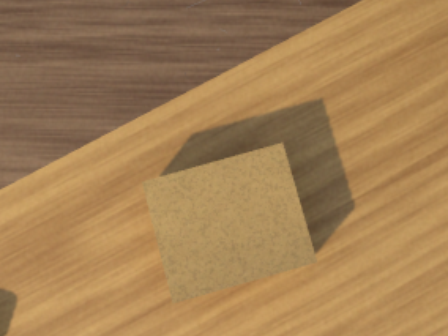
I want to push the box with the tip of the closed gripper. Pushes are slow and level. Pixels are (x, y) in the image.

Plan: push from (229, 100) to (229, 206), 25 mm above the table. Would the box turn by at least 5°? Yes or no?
No
